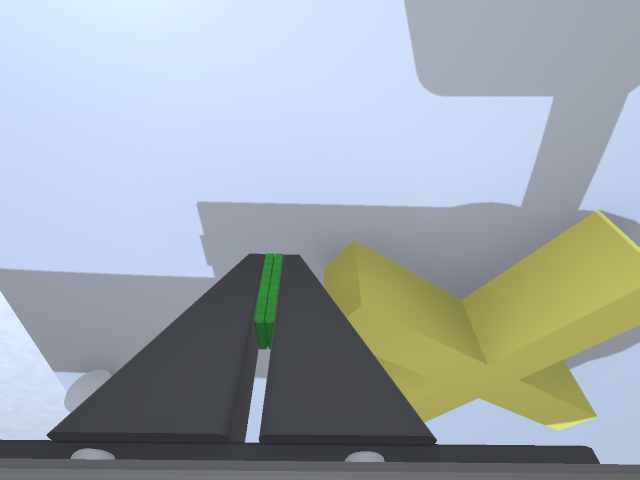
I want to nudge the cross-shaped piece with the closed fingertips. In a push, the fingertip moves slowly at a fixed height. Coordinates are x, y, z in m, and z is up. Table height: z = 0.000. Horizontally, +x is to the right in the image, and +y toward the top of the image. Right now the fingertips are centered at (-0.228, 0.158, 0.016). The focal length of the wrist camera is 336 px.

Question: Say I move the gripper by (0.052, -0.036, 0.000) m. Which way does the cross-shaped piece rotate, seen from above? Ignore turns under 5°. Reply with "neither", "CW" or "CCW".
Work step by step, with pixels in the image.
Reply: The push goes from (275, 267) to (441, 343).
In the image, it goes mostly right.
The center of mass is at (469, 348). Projected to the push's height, it's at (473, 357).
The push's line passes through the center of mass.
Pushing right, through the center of mass, slides it with almost no turn.
Answer: neither

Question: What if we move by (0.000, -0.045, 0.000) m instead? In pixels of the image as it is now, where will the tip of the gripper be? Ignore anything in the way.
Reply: (286, 358)

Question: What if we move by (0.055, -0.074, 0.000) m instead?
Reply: (425, 397)
